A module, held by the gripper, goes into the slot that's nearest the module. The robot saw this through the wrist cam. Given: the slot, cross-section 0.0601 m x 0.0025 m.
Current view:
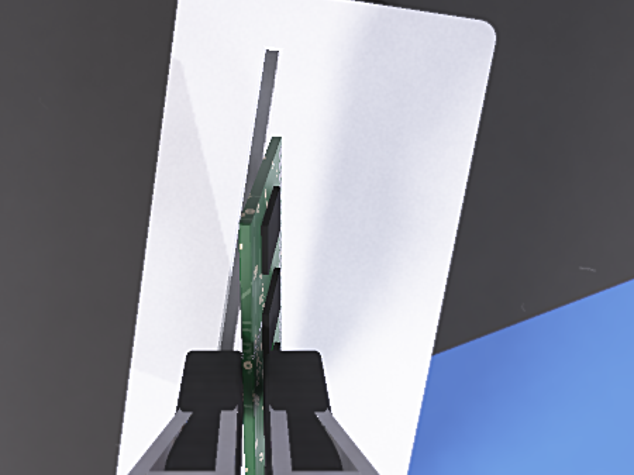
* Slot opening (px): [247, 214]
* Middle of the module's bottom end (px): [277, 294]
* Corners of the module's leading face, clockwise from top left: [271, 141], [281, 141], [282, 425], [273, 424]
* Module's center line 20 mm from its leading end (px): [260, 367]
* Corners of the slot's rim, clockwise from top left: [265, 49], [280, 51], [231, 366], [218, 364]
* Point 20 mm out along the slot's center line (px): [246, 250]
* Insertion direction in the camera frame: [0.00, -0.18, 0.98]
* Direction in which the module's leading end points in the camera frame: [0.16, -0.35, 0.92]
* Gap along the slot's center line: 7.5 mm
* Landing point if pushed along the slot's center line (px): [276, 278]
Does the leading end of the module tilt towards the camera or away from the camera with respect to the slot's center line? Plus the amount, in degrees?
10 degrees towards
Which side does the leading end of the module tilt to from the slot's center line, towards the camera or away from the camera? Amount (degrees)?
10 degrees towards
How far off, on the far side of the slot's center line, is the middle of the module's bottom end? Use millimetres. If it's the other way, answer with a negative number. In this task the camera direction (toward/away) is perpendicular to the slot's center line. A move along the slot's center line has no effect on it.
+12.5
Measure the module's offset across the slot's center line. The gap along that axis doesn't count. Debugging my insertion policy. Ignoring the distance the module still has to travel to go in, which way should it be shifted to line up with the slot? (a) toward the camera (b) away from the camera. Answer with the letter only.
a
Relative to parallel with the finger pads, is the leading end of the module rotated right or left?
Right
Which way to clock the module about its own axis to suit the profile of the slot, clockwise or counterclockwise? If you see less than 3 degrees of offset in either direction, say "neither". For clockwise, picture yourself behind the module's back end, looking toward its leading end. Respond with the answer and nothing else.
Clockwise
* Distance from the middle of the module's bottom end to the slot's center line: 13.4 mm
